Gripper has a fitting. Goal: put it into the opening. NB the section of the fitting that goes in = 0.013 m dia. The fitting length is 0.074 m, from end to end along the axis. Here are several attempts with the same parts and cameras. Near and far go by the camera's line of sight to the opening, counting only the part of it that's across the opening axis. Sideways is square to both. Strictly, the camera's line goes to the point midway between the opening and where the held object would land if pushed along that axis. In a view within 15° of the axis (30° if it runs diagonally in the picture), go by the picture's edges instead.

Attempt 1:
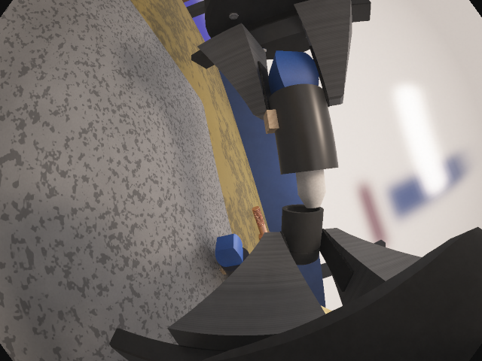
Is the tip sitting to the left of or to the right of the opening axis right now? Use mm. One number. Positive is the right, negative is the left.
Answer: 4.7

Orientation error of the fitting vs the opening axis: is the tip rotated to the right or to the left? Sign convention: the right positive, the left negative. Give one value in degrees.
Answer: 7

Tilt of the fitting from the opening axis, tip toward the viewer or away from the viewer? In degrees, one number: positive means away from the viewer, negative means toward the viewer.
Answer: -1
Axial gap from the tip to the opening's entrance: 0.6 mm

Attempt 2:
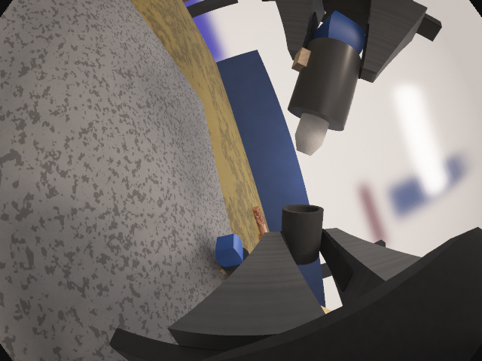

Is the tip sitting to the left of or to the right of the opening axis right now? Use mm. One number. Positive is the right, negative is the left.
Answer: 0.0

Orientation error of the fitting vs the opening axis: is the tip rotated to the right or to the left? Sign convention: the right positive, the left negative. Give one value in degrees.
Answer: -22

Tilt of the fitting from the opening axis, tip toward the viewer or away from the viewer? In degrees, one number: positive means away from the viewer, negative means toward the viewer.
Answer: 4
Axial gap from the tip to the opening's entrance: 24.6 mm

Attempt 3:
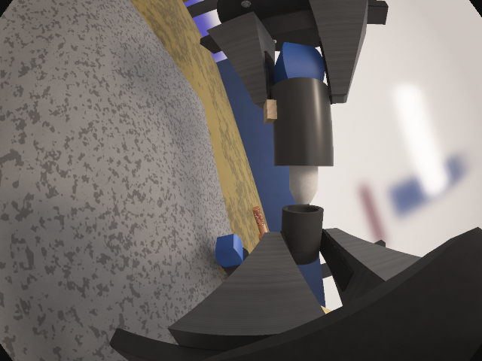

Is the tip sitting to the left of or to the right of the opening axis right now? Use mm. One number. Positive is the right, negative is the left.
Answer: 0.0

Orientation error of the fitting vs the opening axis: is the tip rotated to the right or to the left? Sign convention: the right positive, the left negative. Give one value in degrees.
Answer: 0

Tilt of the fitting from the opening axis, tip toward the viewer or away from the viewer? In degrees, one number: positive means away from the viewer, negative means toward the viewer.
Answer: 0
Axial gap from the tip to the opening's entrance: 2.6 mm

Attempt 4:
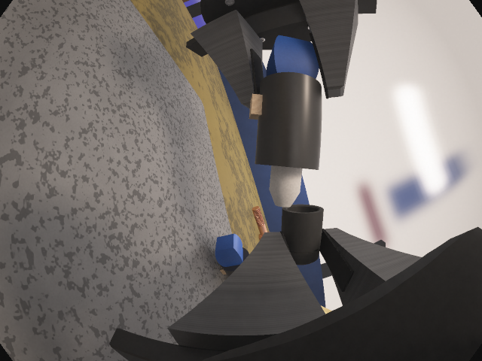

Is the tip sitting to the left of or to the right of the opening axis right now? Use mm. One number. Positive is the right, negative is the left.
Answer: -8.9

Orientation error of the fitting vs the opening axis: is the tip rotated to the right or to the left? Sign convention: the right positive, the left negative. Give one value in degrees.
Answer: -5

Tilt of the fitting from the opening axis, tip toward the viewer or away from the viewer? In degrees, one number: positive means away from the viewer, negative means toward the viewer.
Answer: 0
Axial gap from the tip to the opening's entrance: 2.2 mm
